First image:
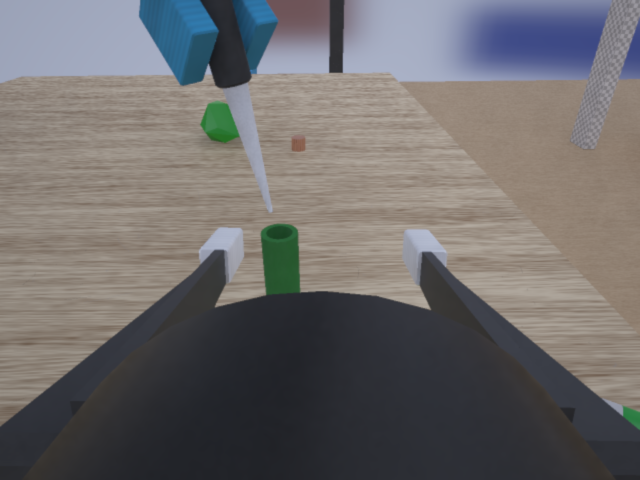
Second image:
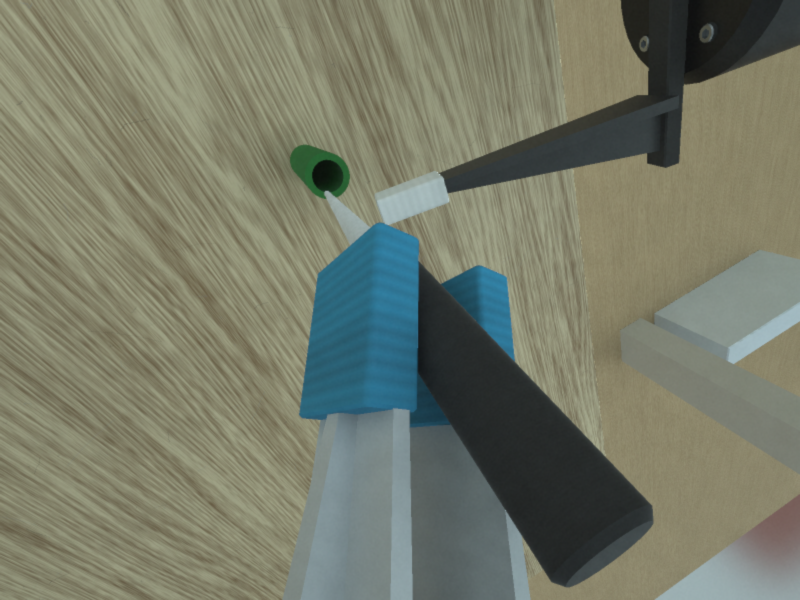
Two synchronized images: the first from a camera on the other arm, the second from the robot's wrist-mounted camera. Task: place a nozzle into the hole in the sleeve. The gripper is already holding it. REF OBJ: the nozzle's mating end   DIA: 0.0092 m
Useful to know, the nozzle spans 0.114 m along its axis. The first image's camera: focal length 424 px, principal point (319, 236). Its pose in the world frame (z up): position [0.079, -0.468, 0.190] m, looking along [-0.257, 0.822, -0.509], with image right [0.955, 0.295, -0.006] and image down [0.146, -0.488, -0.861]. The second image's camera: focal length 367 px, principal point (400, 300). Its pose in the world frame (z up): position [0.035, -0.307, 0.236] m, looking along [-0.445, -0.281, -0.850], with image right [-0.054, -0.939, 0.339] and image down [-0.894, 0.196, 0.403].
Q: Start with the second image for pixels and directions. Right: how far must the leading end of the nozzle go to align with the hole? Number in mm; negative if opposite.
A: 2.1
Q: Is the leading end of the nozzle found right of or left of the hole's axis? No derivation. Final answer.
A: left
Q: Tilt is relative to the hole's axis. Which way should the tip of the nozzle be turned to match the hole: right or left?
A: Right
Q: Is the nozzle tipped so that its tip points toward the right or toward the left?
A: Its tip points toward the left.
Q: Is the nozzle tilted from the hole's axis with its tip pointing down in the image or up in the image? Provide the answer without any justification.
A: up
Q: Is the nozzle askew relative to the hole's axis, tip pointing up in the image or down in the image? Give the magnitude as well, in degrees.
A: up, 10 degrees
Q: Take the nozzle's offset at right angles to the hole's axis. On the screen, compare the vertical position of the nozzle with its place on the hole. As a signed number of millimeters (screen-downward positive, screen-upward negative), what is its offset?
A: +4.5 mm
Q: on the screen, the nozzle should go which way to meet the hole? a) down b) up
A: b
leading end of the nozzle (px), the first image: (270, 211)
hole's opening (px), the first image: (279, 232)
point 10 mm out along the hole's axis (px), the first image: (278, 211)
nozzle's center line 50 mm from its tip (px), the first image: (235, 88)
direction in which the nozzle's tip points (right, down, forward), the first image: [0.19, 0.84, 0.51]
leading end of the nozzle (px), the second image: (327, 193)
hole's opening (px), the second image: (327, 176)
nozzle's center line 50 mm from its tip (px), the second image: (381, 263)
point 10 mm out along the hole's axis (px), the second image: (333, 180)
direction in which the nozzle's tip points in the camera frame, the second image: [-0.40, -0.54, 0.74]
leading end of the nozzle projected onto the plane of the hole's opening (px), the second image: (323, 190)
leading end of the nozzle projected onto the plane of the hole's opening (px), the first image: (271, 228)
